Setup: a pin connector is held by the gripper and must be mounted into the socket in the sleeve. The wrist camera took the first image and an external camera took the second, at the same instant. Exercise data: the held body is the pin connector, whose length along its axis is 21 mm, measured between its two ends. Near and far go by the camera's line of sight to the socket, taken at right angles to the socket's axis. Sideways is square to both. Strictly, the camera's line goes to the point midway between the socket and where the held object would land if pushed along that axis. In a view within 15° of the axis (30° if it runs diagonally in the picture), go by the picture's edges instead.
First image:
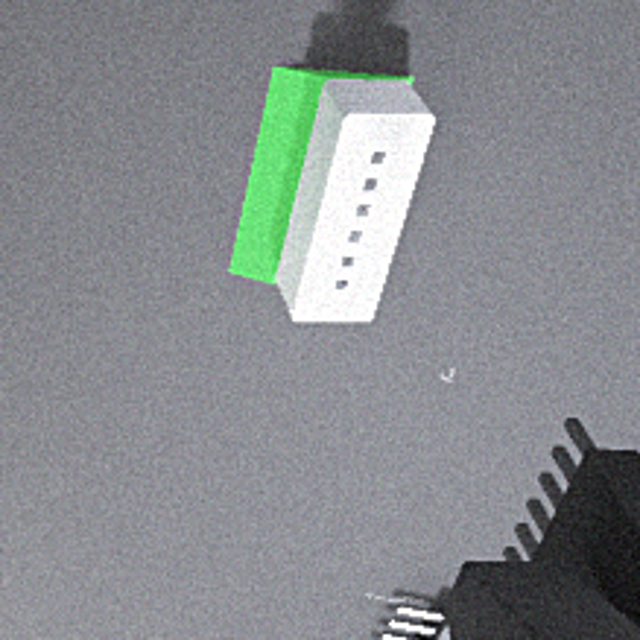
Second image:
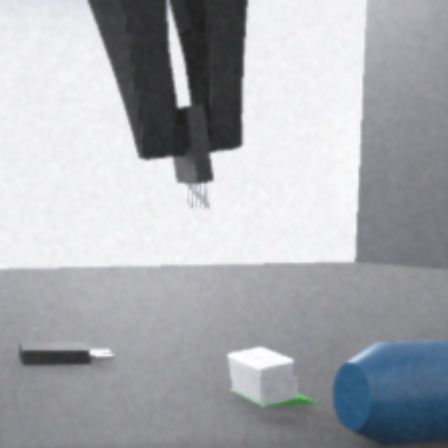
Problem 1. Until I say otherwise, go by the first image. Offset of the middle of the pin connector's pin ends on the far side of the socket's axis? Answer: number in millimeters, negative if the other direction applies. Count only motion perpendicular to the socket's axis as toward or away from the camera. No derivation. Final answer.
8.4
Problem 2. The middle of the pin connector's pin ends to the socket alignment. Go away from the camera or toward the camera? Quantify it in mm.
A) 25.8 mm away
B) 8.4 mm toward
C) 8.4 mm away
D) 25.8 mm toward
B
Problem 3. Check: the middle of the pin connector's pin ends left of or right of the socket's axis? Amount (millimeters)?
right, 1.9 mm
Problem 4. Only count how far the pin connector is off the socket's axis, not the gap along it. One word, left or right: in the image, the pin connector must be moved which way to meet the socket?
left
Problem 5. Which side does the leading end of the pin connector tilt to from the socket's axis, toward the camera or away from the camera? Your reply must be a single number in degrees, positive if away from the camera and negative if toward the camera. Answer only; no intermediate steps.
0
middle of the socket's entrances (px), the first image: [359, 224]
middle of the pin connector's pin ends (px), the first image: [538, 488]
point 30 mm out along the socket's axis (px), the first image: [460, 408]
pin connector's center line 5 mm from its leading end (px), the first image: [562, 530]
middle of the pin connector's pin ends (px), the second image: [199, 208]
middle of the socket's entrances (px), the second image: [259, 357]
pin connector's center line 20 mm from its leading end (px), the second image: [184, 113]
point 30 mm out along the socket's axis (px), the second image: [239, 219]
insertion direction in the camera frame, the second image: [0.11, 0.98, 0.17]
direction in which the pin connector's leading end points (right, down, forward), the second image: [0.11, 0.98, 0.17]
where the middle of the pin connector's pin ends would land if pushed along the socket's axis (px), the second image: [221, 360]
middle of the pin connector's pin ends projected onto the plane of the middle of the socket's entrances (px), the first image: [414, 276]
